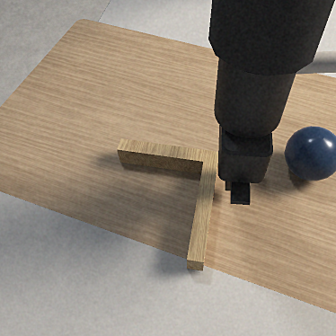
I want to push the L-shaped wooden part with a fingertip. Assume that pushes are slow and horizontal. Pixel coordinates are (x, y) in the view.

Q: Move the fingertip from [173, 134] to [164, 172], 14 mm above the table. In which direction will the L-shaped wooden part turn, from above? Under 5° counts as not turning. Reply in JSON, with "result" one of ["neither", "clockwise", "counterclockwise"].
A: {"result": "counterclockwise"}
